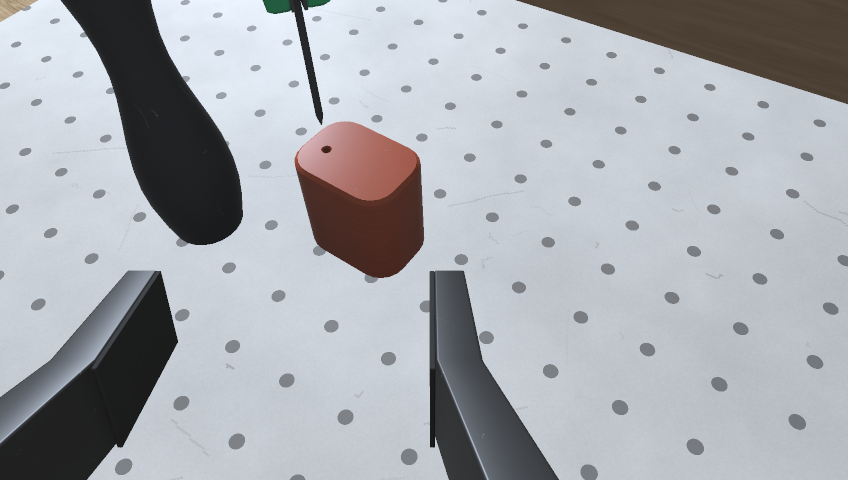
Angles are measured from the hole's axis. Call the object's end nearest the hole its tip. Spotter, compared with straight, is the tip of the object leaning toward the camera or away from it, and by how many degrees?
Toward the camera, 10°
